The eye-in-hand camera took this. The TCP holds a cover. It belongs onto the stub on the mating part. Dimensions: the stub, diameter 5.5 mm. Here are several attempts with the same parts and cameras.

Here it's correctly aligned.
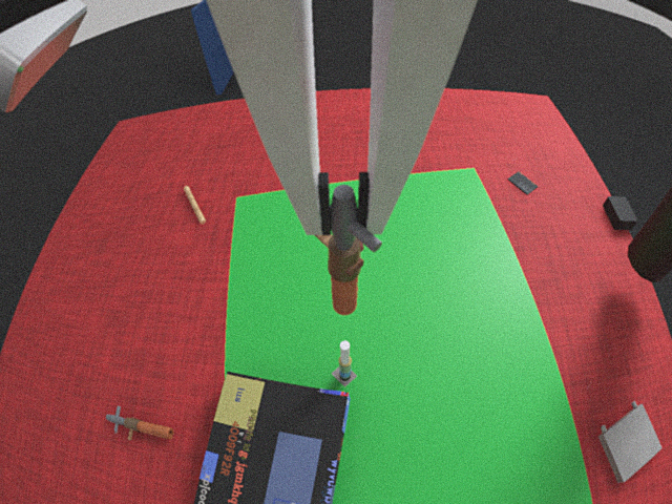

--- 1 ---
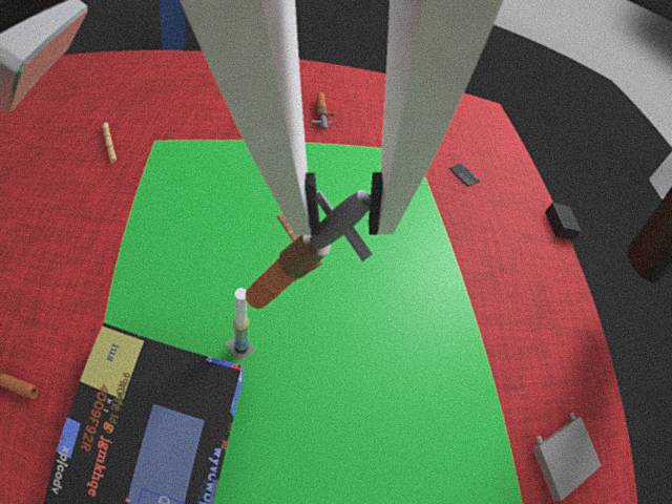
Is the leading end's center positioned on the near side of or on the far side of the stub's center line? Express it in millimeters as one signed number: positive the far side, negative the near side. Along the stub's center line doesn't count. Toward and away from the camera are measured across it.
-7
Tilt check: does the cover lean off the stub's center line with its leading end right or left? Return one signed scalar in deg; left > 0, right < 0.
+19.9
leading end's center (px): [256, 297]

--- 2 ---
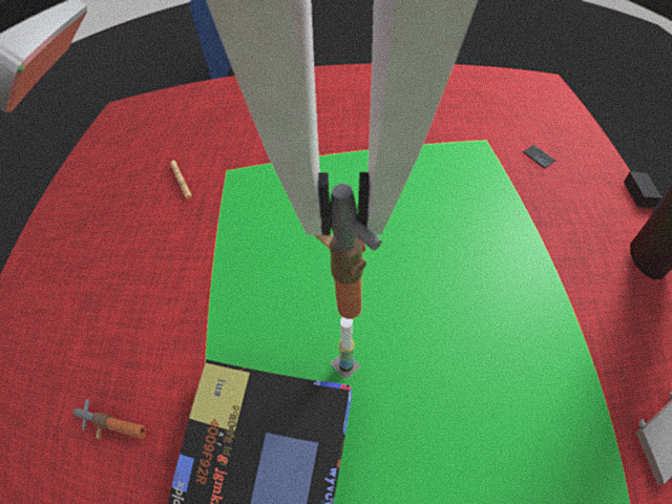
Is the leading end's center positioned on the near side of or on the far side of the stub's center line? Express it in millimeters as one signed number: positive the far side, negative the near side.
+1
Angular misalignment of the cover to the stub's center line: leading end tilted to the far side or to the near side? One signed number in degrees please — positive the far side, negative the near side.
-1.8
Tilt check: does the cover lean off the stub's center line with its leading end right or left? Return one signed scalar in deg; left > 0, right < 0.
-2.0
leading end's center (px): [349, 308]

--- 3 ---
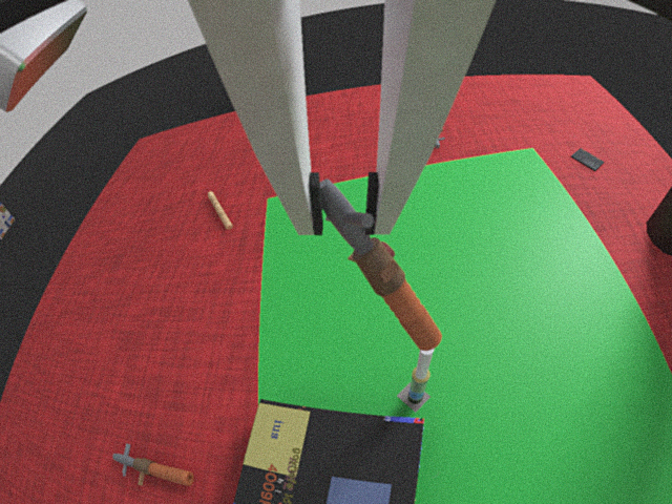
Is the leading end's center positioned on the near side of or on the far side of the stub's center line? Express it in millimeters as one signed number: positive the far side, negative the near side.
0
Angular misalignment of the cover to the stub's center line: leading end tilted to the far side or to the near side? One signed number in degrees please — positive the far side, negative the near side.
-10.4
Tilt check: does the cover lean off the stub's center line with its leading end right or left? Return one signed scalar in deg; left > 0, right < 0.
-30.0
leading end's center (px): [429, 340]

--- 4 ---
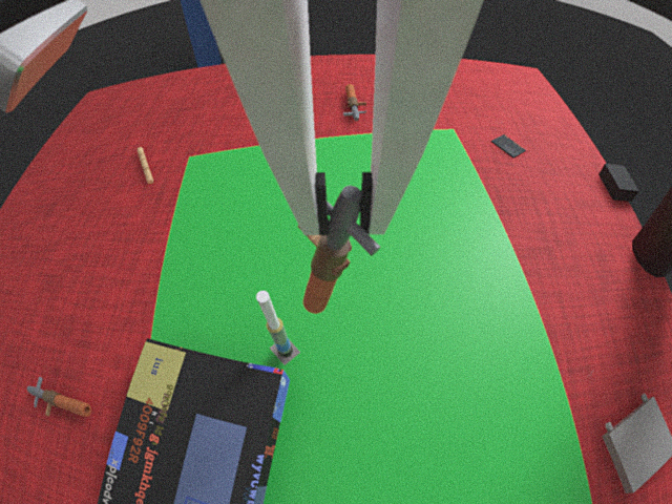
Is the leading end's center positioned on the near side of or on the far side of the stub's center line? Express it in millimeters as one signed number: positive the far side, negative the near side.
-10
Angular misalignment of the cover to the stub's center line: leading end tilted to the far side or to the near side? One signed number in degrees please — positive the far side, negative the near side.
+3.3
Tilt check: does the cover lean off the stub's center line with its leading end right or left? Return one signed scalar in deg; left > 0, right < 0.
+9.2
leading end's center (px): [314, 302]

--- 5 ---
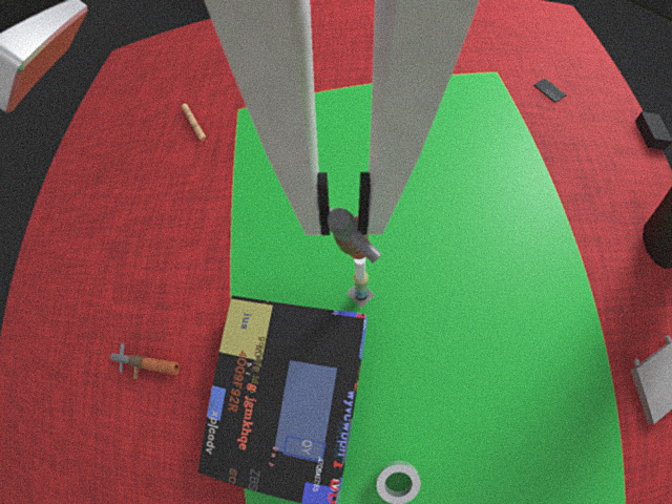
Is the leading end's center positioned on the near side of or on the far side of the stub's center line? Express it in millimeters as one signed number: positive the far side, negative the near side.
-1
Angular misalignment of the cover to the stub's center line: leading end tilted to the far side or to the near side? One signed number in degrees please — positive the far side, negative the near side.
+13.1
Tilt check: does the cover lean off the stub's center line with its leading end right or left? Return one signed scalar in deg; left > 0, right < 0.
-3.5
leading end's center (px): [358, 248]

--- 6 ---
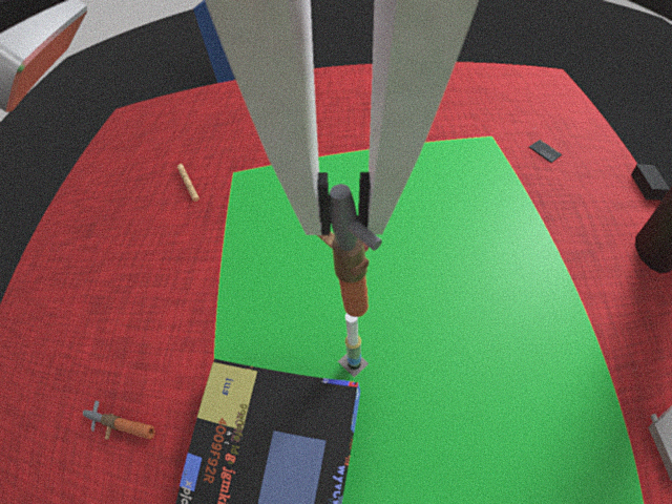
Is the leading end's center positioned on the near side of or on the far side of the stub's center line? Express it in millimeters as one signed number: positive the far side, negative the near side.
0
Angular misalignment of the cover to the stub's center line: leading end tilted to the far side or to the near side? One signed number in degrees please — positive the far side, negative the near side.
-0.6
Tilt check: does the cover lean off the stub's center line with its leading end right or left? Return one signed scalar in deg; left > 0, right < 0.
-2.5
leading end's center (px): [356, 306]

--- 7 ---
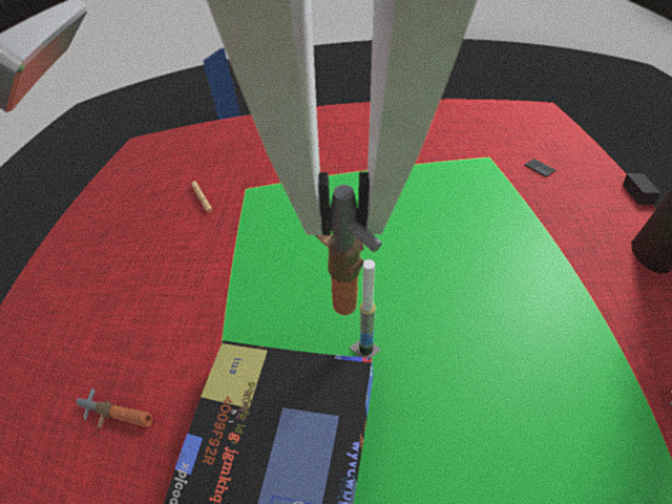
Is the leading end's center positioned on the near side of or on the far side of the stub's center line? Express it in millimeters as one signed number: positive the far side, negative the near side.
-23
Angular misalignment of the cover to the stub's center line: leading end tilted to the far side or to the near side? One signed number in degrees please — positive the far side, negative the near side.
+10.6
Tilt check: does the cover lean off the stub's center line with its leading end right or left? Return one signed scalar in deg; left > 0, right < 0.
+1.9
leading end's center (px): [344, 304]
